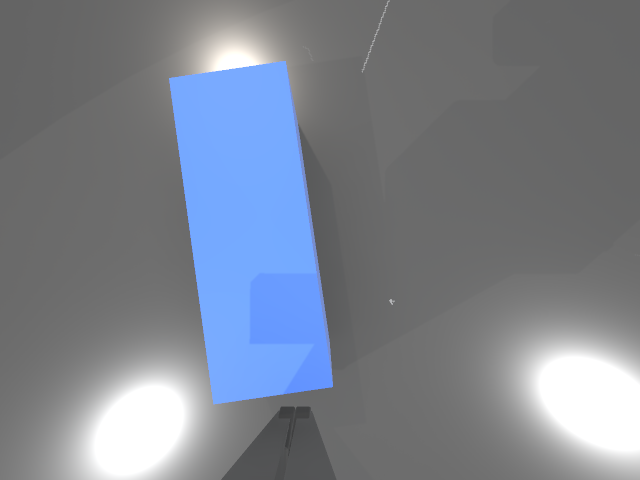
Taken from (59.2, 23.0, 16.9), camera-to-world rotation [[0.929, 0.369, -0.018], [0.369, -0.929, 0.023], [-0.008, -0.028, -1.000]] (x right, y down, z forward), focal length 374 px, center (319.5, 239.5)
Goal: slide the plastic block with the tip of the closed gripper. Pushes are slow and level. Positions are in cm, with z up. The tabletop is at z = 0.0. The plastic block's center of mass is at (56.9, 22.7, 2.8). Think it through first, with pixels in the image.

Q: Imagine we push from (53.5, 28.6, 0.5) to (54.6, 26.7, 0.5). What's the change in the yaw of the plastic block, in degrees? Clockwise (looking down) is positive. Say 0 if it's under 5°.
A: Center of mass: (264, 234)
Path: (251, 86) to (258, 134)
The line of the push goes through the center of mass.
That leaves almost no lever to turn it.
Answer: 0
